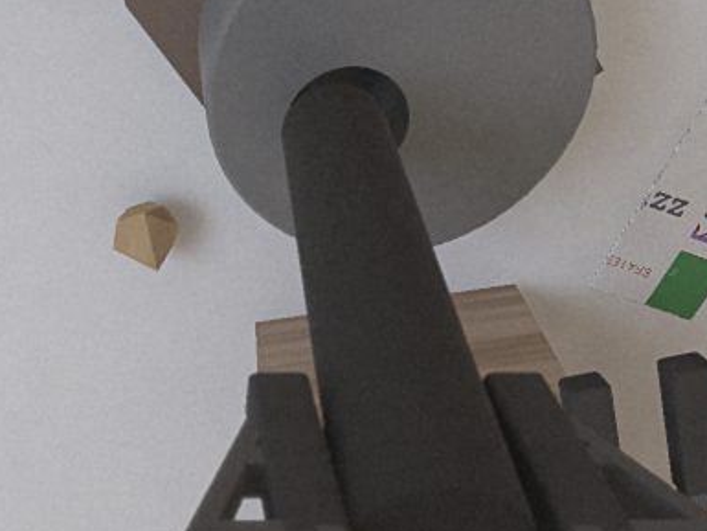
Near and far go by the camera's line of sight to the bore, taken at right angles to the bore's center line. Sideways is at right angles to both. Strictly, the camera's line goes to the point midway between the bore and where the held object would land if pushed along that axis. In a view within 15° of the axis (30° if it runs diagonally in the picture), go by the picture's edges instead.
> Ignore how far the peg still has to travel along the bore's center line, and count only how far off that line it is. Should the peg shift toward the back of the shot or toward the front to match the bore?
Toward the back
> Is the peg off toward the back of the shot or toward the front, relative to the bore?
Toward the front
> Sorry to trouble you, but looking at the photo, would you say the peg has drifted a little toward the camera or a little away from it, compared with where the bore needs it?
toward
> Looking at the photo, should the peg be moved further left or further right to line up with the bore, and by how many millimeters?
Further right, 3 mm
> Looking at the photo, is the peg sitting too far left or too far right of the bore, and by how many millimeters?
Too far left, 3 mm
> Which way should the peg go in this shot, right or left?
It should go right.
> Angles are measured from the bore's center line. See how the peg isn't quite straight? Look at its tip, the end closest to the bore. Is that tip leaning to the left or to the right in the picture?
Right
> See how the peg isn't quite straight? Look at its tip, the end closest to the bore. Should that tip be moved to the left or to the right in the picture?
Left
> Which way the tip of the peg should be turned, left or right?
It should be turned to the left.
